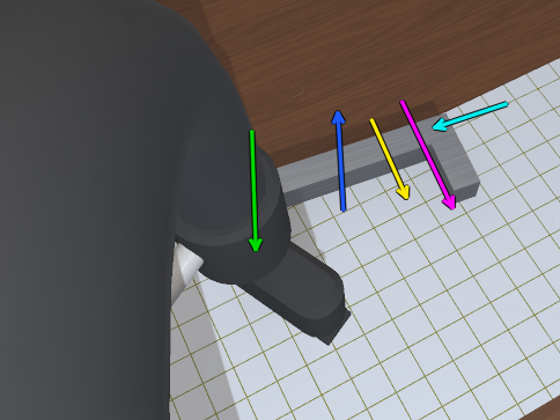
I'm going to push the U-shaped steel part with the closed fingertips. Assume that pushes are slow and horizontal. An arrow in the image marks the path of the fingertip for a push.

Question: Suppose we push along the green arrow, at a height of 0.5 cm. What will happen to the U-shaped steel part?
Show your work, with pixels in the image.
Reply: The push goes from (251, 131) to (255, 249).
In the image, it goes mostly down.
The center of mass is at (355, 177).
The push's line passes left of the center of mass.
Pushing down, left of the center of mass, turns it counterclockwise.
Answer: It slides, and turns counterclockwise by about 25° (seen from above).
